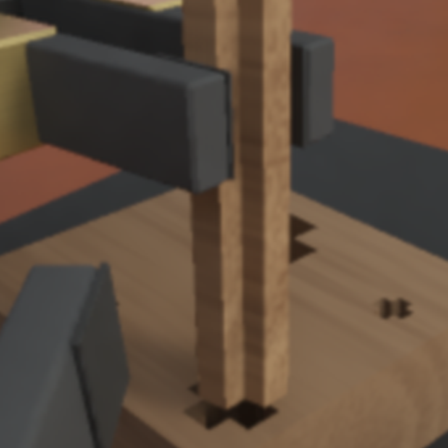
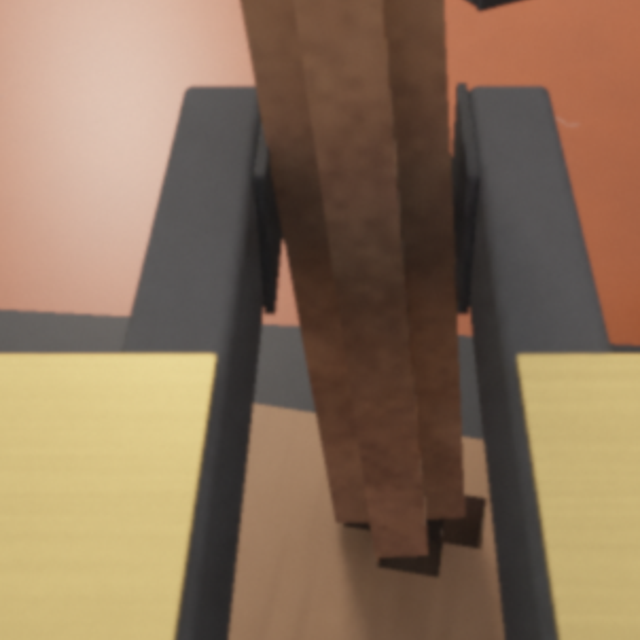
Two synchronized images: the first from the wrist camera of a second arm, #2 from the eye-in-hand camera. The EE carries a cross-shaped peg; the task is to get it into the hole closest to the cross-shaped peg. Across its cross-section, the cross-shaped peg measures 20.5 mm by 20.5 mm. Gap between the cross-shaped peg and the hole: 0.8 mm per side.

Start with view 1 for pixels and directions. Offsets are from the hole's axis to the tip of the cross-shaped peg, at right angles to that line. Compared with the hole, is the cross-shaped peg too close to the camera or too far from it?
Too far

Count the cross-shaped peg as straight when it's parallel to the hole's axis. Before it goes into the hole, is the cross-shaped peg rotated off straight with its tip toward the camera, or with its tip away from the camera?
It's rotated with its tip toward the camera.

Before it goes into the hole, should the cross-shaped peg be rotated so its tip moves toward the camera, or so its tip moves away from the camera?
It should be rotated so its tip moves away from the camera.

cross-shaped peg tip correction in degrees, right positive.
3

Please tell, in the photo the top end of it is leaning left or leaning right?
right

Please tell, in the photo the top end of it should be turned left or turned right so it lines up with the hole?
left

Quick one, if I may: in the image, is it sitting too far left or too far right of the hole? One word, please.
right

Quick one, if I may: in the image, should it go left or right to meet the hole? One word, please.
left

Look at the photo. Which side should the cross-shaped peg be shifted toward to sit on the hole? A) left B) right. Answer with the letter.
A

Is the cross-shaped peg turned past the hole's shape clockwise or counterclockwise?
counterclockwise

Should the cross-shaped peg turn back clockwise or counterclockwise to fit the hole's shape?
clockwise
